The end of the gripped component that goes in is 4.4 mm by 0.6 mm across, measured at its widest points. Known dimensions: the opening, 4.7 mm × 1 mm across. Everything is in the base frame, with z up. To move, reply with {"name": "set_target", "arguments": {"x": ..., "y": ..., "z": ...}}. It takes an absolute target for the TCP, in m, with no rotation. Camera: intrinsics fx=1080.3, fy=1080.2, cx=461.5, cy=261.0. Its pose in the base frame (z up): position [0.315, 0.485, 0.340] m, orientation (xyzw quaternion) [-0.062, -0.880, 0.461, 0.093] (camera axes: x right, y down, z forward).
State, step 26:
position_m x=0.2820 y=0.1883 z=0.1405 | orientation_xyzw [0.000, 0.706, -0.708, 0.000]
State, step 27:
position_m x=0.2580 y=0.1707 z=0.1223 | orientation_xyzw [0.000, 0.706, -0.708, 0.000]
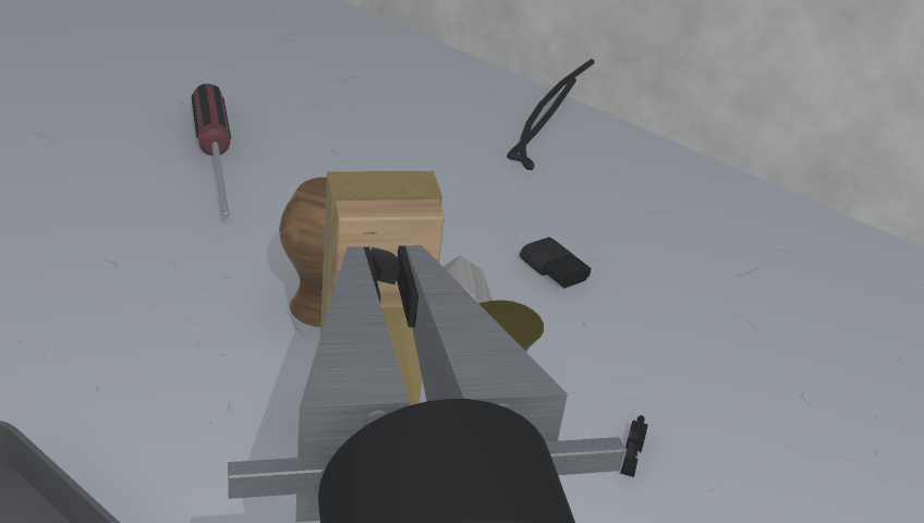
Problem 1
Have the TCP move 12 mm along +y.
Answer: {"name": "set_target", "arguments": {"x": 0.2580, "y": 0.1827, "z": 0.1223}}
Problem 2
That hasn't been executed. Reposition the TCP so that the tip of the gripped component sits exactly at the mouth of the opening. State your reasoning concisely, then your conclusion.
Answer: Now at x=0.2580 y=0.1707 z=0.1223
Move by x=0.0010 y=-0.0087 z=0.0004
x: 0.2580 + 0.0010 = 0.2590
y: 0.1707 - 0.0087 = 0.1620
z: 0.1223 + 0.0004 = 0.1227
Final answer: {"name": "set_target", "arguments": {"x": 0.2590, "y": 0.1620, "z": 0.1227}}
